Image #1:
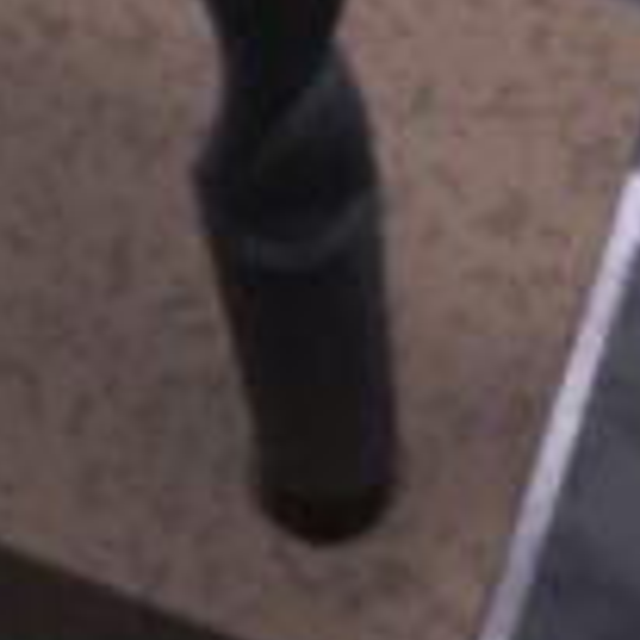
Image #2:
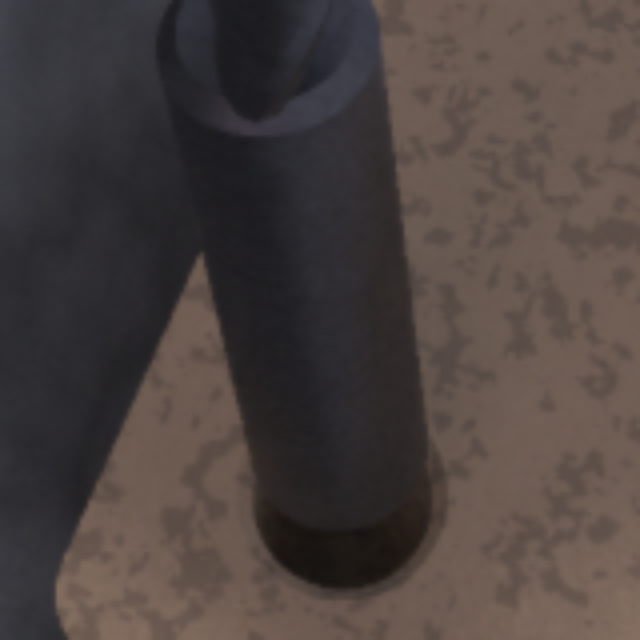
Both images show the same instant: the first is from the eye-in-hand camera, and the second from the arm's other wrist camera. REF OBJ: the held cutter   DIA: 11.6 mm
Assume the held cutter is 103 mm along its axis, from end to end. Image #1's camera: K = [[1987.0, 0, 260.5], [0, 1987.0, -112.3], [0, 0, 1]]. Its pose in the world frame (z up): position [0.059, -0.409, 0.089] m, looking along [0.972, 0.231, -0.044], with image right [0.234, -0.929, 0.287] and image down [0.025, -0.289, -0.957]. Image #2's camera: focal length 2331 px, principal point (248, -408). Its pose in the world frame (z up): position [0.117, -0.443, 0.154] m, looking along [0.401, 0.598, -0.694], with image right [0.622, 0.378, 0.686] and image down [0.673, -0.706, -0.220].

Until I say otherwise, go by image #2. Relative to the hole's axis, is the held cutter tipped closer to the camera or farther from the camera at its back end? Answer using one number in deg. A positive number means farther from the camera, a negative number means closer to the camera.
5.0

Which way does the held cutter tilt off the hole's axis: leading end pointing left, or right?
right

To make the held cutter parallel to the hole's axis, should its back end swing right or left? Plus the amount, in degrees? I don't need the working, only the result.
right, 3.4 deg

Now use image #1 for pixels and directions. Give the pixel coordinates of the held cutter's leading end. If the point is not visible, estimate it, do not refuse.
(327, 433)

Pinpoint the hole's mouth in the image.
(324, 469)

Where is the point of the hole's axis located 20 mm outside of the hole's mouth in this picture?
(331, 366)

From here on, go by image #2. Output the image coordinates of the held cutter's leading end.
(340, 450)

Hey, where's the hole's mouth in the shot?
(341, 491)

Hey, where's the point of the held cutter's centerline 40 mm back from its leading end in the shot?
(278, 98)

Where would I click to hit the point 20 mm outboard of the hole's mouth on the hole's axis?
(335, 368)

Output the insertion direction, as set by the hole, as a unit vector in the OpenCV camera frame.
[0.05, 0.66, 0.75]

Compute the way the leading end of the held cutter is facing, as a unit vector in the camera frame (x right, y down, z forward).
[0.11, 0.72, 0.69]

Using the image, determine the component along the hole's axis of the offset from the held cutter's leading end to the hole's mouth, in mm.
7 mm

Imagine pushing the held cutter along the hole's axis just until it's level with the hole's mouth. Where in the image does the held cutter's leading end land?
(342, 492)

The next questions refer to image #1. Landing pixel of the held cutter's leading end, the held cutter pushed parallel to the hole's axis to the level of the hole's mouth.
(325, 469)
